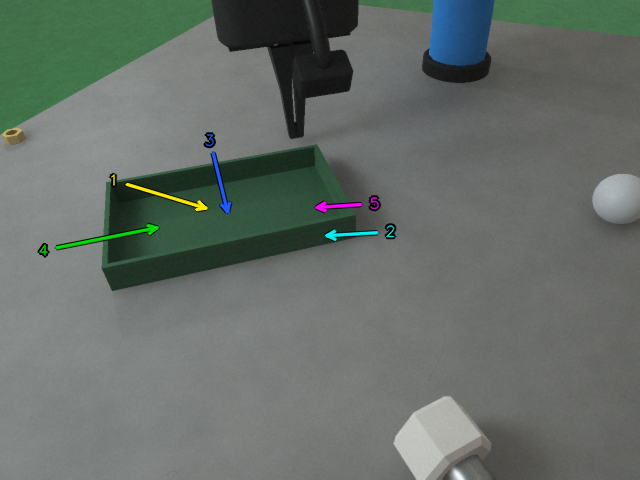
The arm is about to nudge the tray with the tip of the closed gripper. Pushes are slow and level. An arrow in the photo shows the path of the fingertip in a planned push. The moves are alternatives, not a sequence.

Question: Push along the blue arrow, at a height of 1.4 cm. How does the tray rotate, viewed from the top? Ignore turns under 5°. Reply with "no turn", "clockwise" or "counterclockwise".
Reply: no turn

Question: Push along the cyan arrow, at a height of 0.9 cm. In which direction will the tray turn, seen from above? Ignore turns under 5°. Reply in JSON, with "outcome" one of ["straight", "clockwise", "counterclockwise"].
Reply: {"outcome": "straight"}
